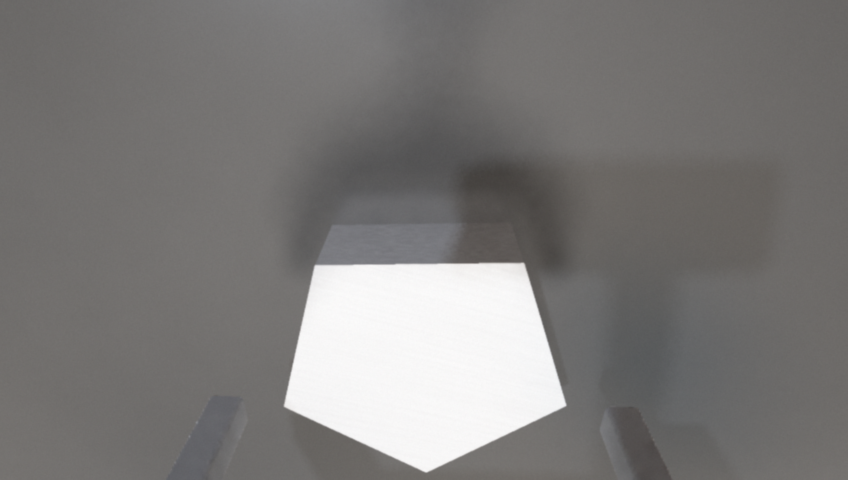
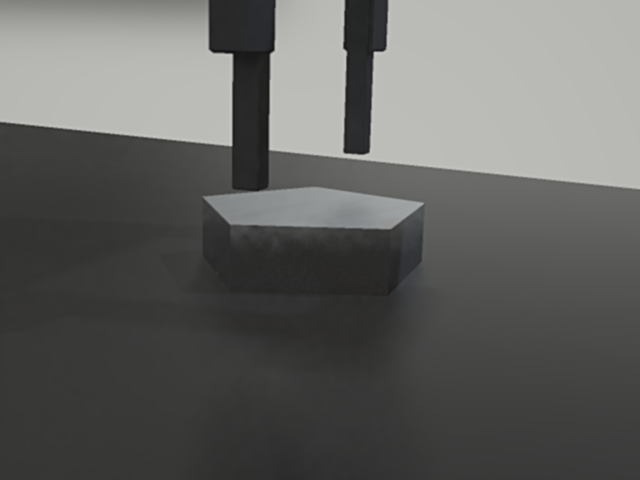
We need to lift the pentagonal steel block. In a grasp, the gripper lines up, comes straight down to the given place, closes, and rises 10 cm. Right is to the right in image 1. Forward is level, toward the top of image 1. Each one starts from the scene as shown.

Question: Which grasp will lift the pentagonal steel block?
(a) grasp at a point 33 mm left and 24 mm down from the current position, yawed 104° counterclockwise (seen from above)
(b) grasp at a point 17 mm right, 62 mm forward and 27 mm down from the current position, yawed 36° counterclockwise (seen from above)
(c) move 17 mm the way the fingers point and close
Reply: (c)

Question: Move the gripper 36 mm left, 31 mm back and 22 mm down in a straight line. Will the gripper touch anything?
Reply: Yes.

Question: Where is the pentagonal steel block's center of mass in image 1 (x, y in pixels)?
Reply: (423, 345)

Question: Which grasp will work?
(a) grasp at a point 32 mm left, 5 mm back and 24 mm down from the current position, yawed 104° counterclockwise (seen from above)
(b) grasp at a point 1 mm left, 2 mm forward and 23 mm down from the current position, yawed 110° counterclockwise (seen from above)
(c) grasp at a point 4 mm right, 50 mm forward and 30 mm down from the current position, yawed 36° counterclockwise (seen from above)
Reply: (b)

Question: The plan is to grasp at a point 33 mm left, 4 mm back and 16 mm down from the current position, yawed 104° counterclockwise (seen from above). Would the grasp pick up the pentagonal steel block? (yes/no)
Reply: no

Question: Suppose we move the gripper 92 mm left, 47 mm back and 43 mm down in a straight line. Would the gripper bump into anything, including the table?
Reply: Yes.

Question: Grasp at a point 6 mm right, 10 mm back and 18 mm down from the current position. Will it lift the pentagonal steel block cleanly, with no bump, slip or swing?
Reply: No.
